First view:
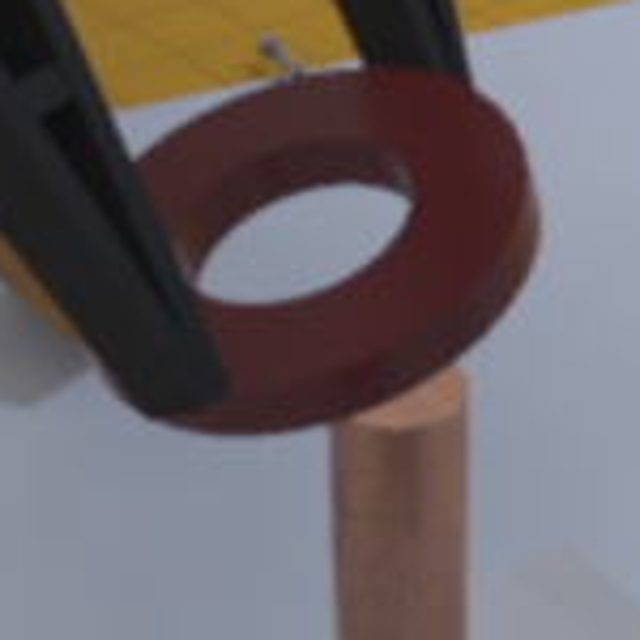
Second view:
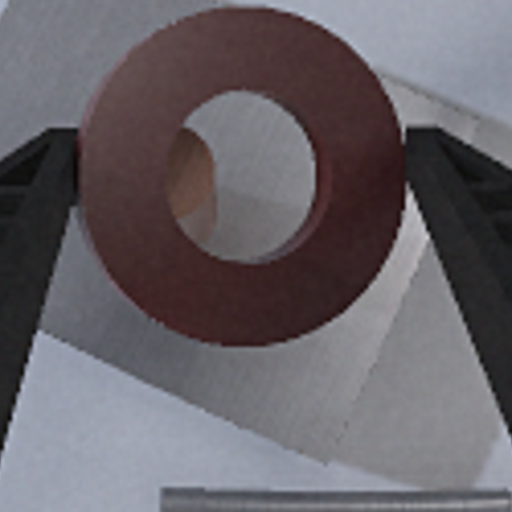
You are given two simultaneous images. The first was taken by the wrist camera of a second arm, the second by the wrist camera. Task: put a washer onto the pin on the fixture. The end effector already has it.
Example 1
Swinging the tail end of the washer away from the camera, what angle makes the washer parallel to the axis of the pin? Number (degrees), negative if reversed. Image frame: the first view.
11
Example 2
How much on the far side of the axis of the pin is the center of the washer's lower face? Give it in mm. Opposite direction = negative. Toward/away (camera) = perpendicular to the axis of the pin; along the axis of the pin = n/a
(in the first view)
-7.0
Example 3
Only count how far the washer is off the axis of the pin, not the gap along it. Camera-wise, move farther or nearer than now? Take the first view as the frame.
Farther
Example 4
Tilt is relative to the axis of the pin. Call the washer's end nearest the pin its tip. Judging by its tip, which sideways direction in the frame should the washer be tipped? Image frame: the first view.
Left
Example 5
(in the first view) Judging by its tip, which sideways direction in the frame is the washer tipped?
Right
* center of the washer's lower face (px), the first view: [312, 265]
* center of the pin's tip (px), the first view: [398, 388]
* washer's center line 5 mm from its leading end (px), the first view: [295, 224]
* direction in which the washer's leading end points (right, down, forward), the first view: [0.23, 0.67, 0.70]
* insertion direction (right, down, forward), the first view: [-0.02, 0.82, 0.57]
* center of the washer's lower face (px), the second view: [236, 176]
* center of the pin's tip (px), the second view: [165, 171]
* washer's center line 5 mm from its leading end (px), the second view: [248, 176]
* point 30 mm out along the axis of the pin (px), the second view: [155, 138]
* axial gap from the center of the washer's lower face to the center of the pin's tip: 18.3 mm
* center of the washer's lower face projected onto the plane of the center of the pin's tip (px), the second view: [235, 193]
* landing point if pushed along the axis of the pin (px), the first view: [318, 428]
